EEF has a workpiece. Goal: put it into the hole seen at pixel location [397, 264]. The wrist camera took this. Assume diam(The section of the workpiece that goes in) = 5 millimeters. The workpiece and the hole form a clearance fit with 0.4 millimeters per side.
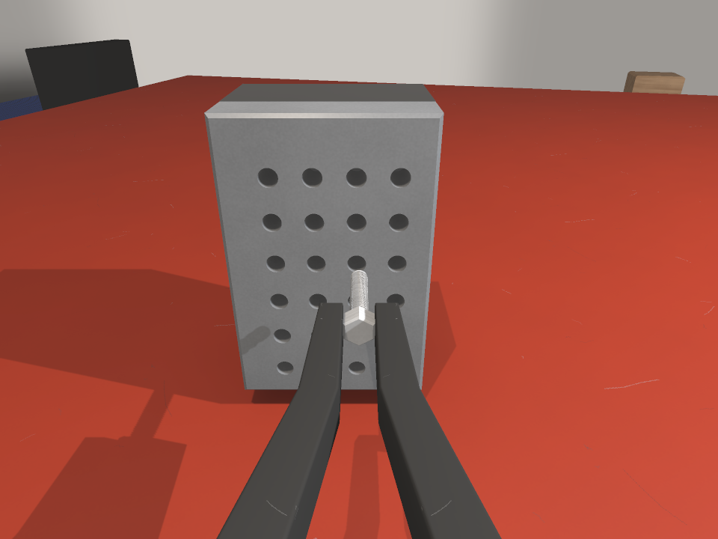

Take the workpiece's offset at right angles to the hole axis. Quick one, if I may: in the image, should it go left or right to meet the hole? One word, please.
right
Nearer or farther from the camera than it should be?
nearer
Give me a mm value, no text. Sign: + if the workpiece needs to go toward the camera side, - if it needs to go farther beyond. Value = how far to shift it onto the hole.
-1.3
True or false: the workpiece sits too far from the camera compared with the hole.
False
